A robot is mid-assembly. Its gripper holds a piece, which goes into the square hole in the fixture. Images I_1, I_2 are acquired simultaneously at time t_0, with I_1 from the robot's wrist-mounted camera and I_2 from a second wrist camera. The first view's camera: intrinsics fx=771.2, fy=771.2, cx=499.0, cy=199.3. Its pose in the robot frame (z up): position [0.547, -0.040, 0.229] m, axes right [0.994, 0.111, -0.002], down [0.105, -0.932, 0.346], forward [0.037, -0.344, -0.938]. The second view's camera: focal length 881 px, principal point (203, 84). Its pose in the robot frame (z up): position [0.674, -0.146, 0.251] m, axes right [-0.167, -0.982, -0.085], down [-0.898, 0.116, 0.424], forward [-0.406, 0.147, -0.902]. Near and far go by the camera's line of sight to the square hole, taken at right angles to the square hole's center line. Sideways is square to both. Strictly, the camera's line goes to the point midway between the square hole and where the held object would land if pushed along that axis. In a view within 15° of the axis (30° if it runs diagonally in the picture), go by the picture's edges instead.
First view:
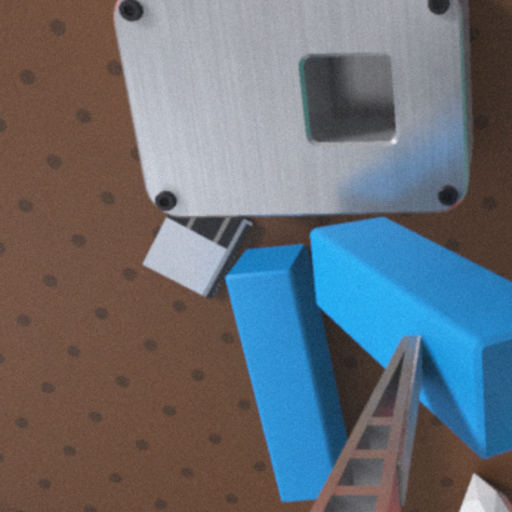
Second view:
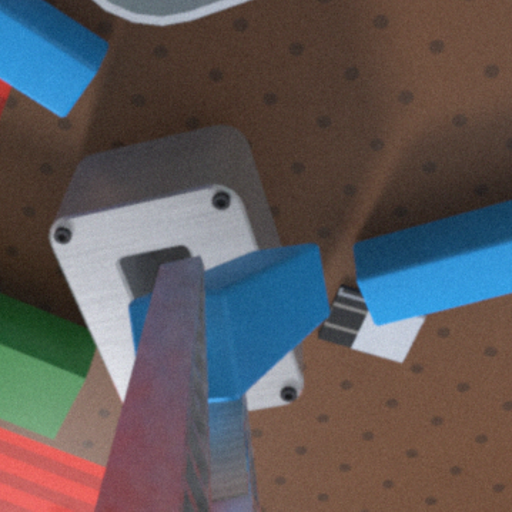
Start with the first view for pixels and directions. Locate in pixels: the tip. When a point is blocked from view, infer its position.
(352, 260)
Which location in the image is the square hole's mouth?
(349, 100)
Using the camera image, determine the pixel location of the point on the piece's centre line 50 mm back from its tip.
(438, 321)
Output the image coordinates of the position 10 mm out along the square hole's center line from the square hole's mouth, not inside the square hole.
(342, 110)
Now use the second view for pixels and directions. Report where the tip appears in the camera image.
(289, 283)
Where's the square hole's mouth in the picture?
(162, 282)
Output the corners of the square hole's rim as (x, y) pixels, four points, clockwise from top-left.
(116, 260), (186, 245), (208, 304), (140, 317)
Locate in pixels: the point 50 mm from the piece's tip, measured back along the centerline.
(236, 316)
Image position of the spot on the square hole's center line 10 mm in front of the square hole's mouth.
(158, 303)
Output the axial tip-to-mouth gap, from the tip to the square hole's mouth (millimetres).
11.3 mm
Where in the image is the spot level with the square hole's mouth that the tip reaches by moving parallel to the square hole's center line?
(289, 259)
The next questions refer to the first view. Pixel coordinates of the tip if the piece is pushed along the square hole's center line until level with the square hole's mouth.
(359, 243)
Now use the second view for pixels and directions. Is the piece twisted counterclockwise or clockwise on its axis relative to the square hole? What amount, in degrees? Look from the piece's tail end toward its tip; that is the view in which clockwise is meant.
Clockwise, 1.2°
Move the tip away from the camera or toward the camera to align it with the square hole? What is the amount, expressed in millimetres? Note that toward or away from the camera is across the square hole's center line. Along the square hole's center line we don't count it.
Away, 13.6 mm
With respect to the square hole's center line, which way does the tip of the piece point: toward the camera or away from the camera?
Away
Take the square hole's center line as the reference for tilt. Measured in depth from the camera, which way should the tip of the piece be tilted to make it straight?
Toward the camera
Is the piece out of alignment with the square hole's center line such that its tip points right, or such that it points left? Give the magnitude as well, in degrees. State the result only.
Right, 17.1°
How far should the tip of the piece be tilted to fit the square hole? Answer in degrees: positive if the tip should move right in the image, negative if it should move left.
-17.1°
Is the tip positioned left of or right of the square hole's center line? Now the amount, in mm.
Right, 36.7 mm
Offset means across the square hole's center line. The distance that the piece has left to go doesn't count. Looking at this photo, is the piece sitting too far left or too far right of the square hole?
It's sitting too far right.
